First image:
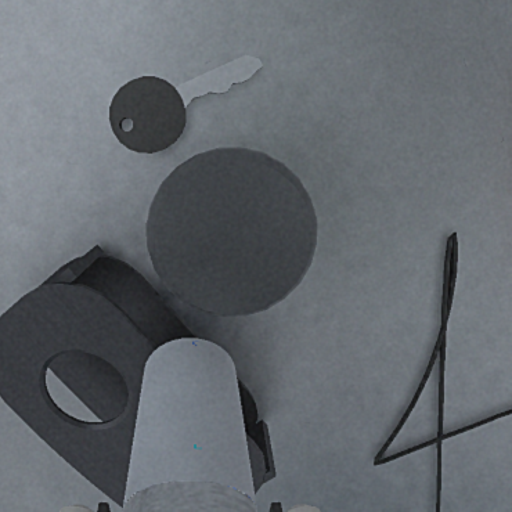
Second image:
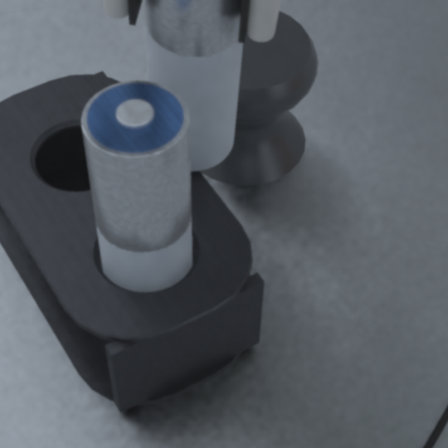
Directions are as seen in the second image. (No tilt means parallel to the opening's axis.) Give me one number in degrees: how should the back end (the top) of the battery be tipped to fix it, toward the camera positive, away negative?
-8°
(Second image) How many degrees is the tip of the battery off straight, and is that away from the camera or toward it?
8°, away from the camera
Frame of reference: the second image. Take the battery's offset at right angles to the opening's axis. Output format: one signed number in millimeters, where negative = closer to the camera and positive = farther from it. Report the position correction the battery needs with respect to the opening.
-1
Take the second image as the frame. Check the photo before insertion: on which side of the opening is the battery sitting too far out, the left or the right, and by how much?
The right, 28 mm
